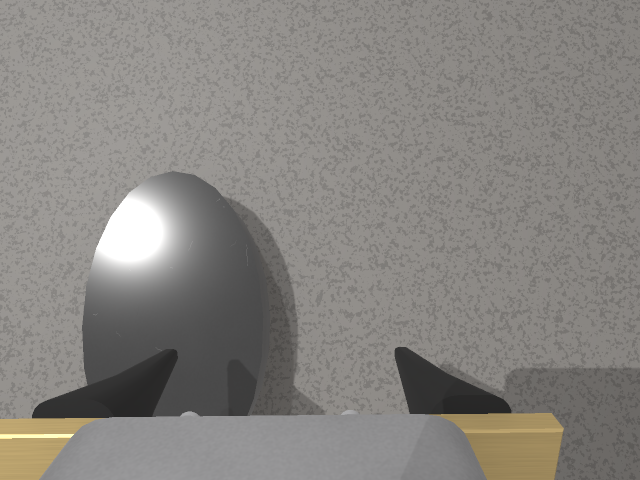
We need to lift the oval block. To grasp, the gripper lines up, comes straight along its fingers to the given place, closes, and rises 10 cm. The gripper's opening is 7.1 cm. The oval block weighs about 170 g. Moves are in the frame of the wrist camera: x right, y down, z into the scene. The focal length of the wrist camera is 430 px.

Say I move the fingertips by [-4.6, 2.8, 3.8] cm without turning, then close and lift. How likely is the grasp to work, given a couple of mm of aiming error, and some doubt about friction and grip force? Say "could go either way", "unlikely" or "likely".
likely

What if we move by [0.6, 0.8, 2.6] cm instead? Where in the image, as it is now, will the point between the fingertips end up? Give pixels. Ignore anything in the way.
[306, 355]

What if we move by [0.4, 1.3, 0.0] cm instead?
[298, 394]

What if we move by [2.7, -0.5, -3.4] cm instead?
[384, 371]

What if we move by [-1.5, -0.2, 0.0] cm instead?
[239, 347]
